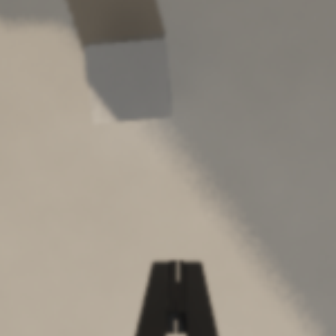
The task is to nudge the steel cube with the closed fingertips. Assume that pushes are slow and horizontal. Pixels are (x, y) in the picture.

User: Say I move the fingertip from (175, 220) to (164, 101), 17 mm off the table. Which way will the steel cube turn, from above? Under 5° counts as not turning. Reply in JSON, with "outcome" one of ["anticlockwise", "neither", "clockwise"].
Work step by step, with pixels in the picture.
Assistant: In the picture, it goes mostly up.
The center of mass is at (130, 76).
The push's line passes right of the center of mass.
Pushing up, right of the center of mass, turns it counterclockwise.
Answer: {"outcome": "anticlockwise"}
